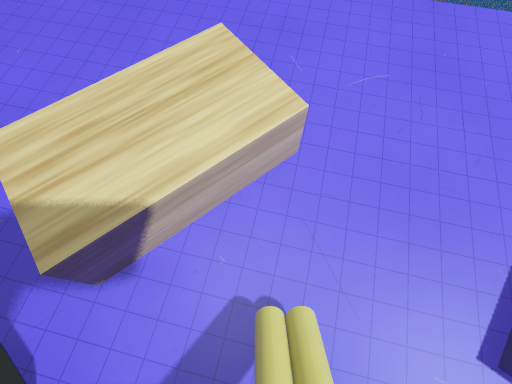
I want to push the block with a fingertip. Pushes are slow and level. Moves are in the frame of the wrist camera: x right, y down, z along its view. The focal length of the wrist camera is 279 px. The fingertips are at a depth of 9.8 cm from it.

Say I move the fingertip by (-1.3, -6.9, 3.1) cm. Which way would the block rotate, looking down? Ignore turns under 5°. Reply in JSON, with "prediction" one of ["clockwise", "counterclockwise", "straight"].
{"prediction": "counterclockwise"}

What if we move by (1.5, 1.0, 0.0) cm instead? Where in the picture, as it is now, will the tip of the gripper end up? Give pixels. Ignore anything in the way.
(328, 344)

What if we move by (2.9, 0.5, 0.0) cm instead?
(366, 330)
